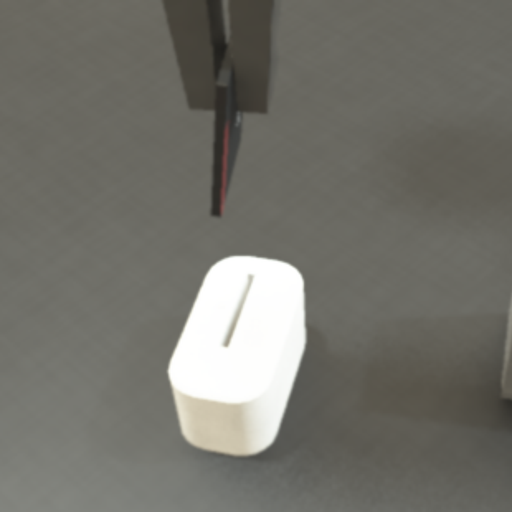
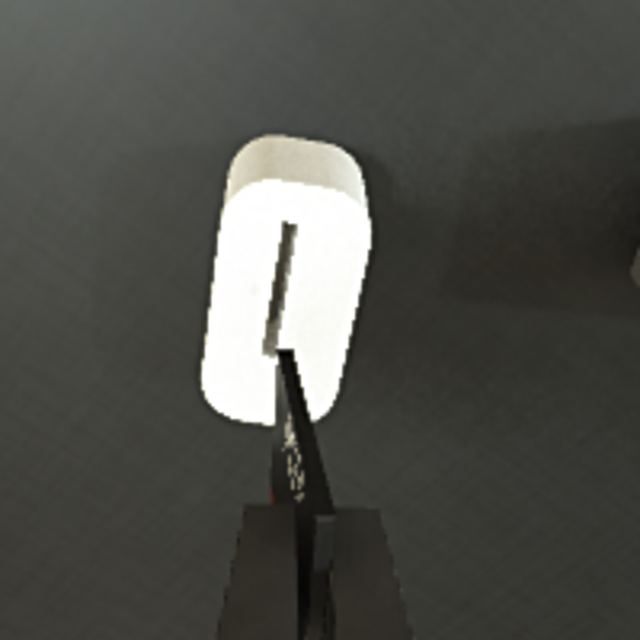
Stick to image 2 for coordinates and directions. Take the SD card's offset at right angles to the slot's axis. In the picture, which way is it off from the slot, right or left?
right

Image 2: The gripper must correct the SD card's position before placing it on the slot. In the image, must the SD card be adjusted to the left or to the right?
To the left

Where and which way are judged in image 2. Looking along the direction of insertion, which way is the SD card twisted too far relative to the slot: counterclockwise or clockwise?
counterclockwise

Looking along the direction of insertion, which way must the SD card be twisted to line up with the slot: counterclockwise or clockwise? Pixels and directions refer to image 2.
clockwise

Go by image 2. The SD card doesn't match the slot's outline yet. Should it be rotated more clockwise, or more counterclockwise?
It should be rotated more clockwise.

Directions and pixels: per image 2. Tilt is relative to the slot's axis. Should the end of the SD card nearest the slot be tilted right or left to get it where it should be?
right

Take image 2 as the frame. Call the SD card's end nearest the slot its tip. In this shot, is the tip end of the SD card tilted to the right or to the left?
It's tilted to the left.

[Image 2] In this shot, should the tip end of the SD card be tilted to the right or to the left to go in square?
It should be tilted to the right.
